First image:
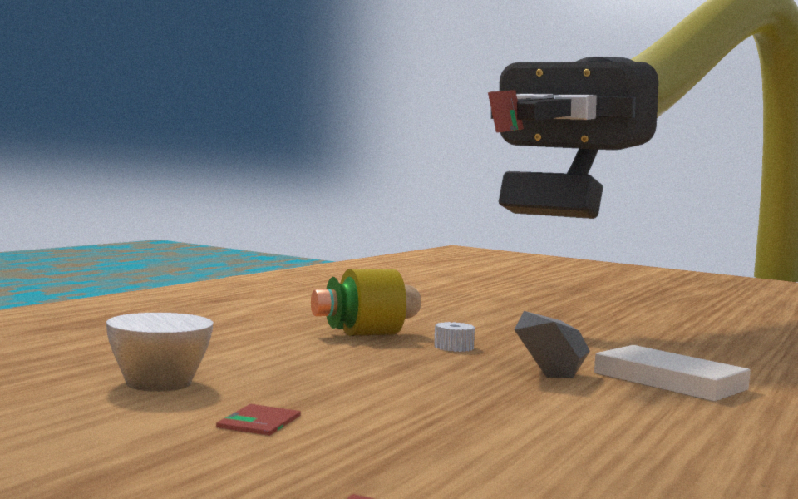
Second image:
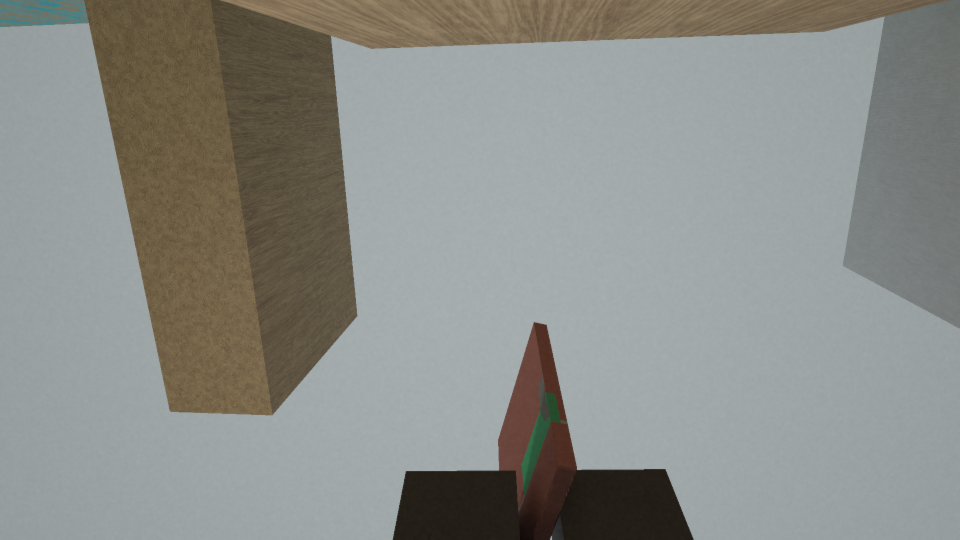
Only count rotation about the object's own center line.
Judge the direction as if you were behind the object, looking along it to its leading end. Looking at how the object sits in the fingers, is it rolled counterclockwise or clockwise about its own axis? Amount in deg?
clockwise, 14°

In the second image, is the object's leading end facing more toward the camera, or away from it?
away

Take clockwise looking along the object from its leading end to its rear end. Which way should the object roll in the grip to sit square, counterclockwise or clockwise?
clockwise

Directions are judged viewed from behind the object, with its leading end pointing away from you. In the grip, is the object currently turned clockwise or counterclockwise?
clockwise
